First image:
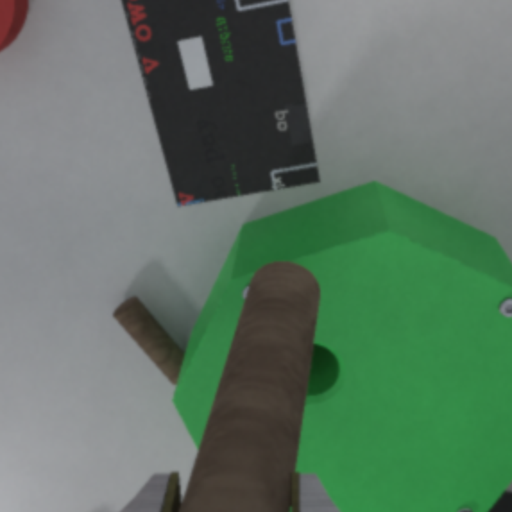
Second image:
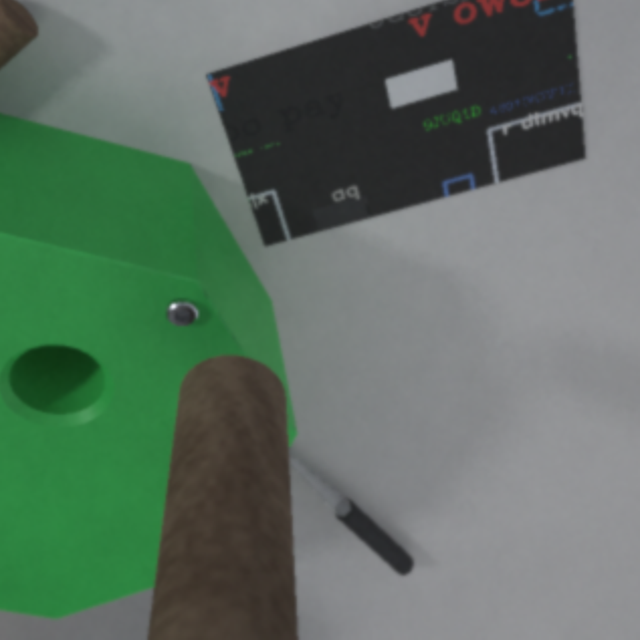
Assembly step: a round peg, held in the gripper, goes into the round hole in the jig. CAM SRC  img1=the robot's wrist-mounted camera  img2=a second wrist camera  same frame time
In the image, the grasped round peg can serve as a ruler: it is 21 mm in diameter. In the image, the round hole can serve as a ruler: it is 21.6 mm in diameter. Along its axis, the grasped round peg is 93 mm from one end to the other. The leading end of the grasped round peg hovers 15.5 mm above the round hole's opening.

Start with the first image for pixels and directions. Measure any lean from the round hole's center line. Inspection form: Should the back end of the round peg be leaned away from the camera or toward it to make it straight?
The back end should be leaned 6° toward the camera.

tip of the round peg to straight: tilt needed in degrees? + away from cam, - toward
+6°

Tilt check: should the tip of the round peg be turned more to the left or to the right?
left

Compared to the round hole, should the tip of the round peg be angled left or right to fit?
Left.

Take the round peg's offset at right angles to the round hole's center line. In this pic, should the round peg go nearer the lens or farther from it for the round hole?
Farther

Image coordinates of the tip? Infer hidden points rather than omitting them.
[284, 292]

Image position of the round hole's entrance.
[308, 373]

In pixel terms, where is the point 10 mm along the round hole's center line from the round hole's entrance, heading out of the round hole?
[308, 390]

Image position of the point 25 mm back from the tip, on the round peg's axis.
[273, 343]

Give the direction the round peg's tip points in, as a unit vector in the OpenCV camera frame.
[0.11, -0.53, 0.84]

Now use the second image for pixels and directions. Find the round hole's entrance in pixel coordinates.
[56, 387]

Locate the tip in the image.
[232, 397]

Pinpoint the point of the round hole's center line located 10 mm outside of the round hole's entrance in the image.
[50, 422]

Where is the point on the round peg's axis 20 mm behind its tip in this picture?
[229, 477]

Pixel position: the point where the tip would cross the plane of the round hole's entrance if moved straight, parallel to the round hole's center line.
[226, 342]

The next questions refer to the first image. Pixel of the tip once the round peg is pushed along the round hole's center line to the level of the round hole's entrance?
[286, 269]

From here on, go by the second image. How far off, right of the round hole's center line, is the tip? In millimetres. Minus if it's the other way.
+36.7

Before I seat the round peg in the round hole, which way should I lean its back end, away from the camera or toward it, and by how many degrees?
Away from the camera, by 4 degrees.
